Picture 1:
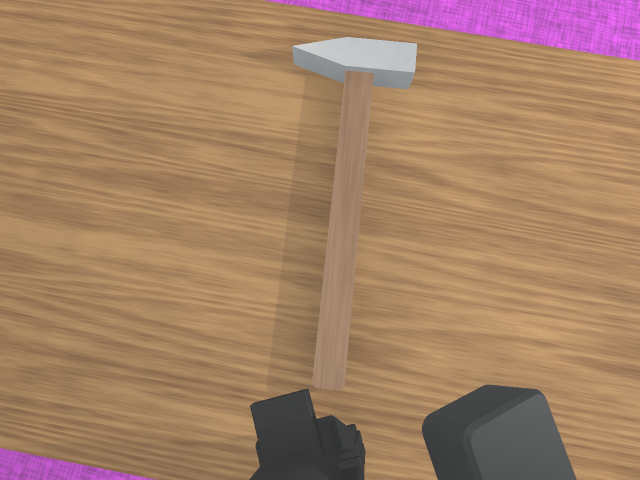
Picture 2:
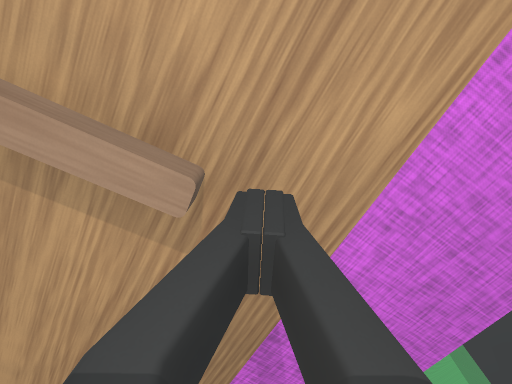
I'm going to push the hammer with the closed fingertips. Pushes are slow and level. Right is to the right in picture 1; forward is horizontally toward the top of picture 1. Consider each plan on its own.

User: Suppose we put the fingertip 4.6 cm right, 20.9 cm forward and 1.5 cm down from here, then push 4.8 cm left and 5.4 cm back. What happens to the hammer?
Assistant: It slides, and turns clockwise by about 20° (seen from above).

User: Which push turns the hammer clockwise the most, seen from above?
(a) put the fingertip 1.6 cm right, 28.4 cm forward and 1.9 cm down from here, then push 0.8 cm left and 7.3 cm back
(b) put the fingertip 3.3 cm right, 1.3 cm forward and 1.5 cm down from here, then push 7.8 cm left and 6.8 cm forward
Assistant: (b)

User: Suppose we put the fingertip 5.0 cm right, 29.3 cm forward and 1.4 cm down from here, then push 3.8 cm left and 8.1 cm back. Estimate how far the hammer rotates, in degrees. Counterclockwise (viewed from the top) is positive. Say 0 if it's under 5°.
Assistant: 0
